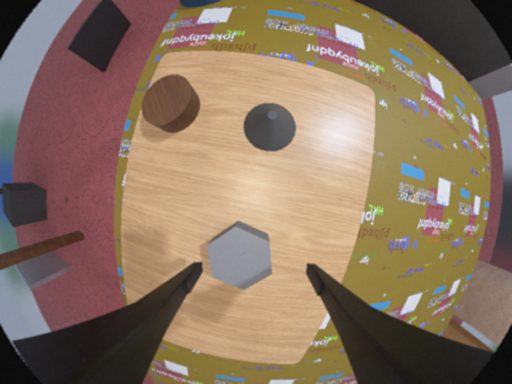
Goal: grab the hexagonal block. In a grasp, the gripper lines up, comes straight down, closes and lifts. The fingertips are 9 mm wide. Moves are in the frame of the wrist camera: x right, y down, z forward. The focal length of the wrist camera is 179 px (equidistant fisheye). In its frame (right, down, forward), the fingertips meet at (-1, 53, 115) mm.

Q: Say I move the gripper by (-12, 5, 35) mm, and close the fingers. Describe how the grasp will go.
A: It's held firmly, and lifts cleanly.

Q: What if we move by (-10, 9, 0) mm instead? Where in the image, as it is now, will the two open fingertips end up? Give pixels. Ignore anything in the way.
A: (190, 276) and (291, 279)

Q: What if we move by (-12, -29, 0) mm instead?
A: (184, 226) and (291, 229)
